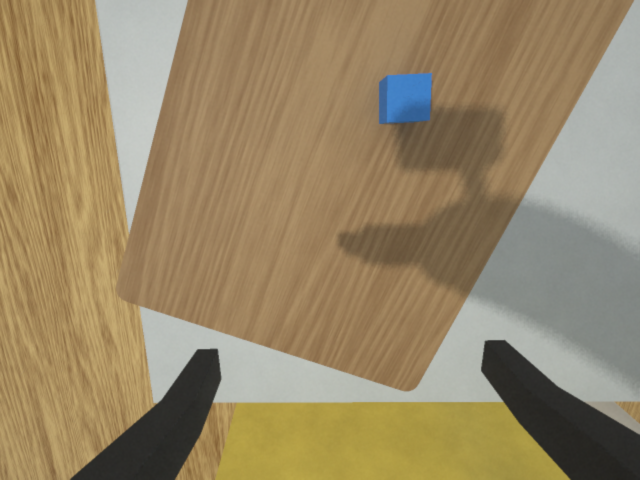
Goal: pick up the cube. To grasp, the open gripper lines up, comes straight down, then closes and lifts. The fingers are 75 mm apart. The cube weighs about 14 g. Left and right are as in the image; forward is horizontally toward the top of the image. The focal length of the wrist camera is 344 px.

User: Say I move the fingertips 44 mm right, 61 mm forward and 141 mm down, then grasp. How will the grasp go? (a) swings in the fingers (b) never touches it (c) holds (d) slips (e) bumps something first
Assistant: b
